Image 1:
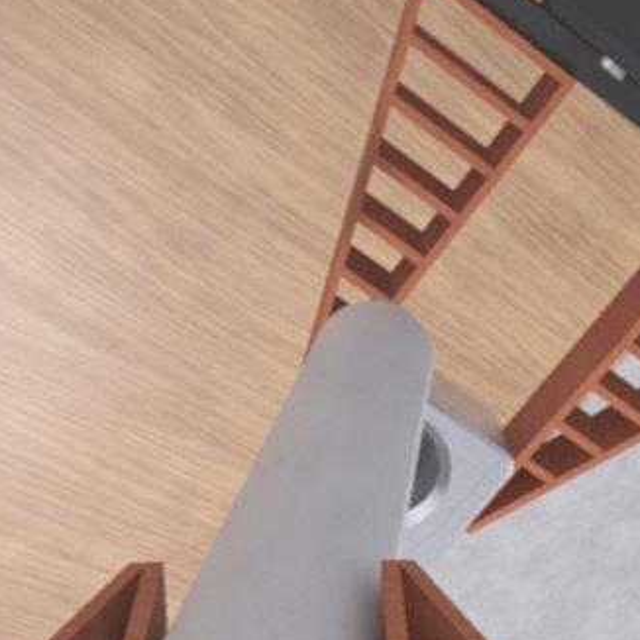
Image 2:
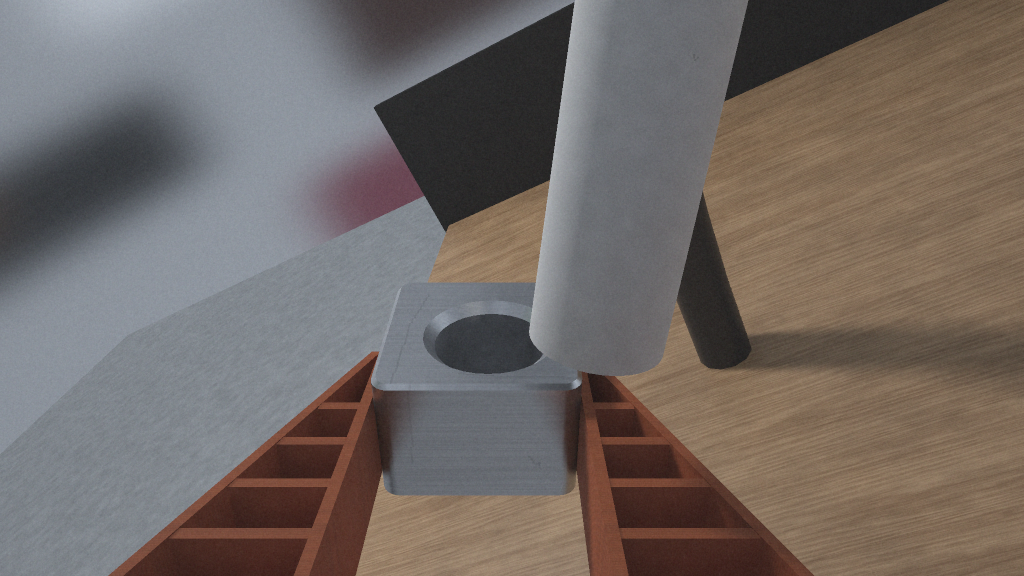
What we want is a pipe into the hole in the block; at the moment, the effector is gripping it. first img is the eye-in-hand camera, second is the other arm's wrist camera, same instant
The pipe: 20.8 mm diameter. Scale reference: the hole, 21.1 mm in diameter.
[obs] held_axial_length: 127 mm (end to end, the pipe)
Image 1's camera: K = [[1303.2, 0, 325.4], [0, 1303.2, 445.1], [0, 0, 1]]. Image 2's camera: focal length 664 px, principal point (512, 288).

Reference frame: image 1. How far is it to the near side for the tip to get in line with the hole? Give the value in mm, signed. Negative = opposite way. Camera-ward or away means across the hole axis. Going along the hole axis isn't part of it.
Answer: -25.4

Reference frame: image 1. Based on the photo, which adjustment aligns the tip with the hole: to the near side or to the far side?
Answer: Far side
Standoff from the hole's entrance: 11.3 mm
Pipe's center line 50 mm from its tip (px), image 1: (339, 460)
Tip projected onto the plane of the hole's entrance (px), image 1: (371, 340)
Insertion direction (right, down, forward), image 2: [0.00, 0.87, 0.49]
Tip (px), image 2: (595, 338)
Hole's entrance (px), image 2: (490, 333)
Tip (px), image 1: (373, 358)

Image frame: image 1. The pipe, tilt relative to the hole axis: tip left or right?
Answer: Right

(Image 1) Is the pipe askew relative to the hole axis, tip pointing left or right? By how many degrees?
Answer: Right, 7.3°
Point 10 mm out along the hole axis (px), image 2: (489, 287)
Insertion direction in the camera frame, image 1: [0.00, -0.35, 0.94]
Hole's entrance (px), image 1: (384, 470)

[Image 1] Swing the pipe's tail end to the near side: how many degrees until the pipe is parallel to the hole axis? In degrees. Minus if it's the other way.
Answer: -1.4
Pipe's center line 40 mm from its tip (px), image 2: (646, 70)
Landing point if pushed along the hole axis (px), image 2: (591, 397)

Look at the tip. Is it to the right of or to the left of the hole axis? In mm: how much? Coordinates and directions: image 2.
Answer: Right, 17.9 mm

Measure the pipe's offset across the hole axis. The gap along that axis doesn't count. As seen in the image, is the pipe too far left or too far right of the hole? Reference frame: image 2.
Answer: Too far right
